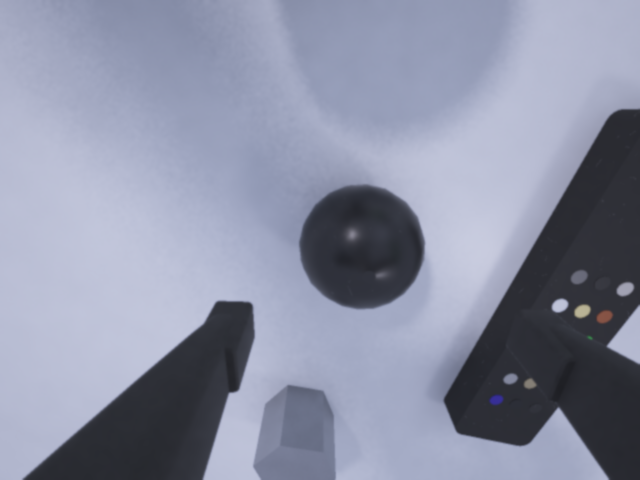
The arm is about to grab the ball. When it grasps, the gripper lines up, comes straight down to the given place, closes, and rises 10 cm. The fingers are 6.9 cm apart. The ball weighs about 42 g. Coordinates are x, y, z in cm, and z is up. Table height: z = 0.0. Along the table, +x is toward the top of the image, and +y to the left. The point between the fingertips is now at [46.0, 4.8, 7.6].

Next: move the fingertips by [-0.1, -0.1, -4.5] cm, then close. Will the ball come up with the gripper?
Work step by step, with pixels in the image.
Open fingertips: [280, 253] and [450, 258]
Their height above the table: 3.1 cm
Way in: clear.
The fingers overlap it by 2.0 cm from their tips.
Width at the pads: 4.9 cm
Once gripped, the pads press on it about 10° from head-on.
Weight: about 42 g
Center of mass: [360, 246], 0.2 cm horizontally from the middle of where it's gripped
The pads can hold that.
Answer: Yes

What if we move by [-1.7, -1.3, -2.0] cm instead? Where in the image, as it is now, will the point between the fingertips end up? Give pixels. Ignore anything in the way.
[406, 327]

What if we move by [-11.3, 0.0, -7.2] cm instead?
[348, 398]
